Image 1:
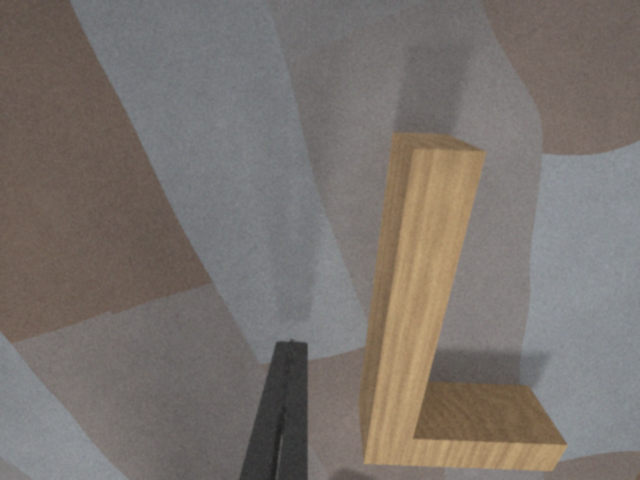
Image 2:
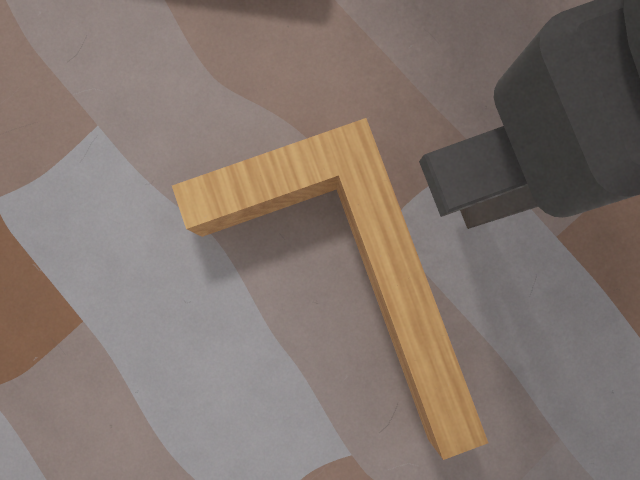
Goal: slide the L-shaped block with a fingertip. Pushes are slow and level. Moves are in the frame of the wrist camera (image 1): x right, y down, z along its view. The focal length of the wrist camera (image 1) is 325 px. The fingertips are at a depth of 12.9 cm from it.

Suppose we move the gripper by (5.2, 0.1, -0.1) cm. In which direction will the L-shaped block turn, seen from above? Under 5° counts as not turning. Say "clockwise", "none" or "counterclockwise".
none

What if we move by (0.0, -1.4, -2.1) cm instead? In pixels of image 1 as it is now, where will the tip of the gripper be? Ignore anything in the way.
(287, 331)

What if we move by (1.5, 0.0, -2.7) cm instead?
(334, 382)
